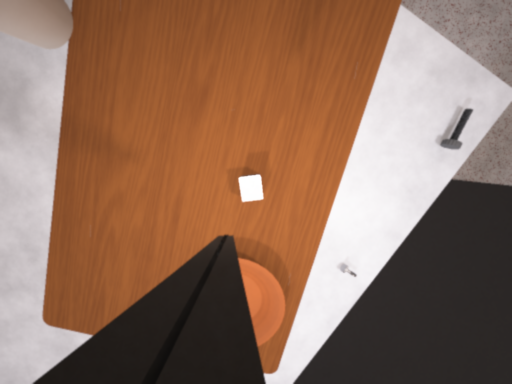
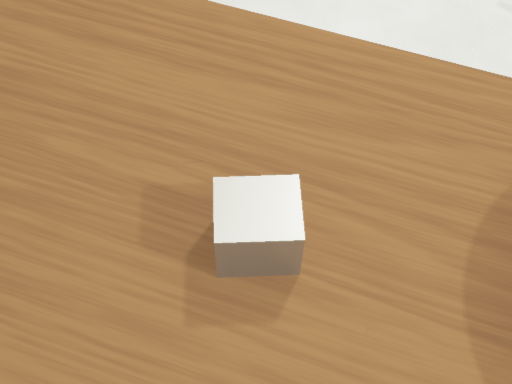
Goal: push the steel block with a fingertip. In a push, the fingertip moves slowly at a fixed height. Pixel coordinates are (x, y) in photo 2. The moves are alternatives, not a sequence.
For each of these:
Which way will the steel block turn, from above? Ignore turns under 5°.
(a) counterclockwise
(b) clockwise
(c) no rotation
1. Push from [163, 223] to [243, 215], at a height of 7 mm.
b
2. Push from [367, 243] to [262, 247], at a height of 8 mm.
b
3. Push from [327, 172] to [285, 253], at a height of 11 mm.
b
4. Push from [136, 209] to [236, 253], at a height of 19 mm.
a
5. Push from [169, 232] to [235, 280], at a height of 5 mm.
a
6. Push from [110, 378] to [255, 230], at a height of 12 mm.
b
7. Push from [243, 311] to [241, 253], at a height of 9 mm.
b
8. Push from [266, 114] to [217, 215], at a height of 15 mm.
a
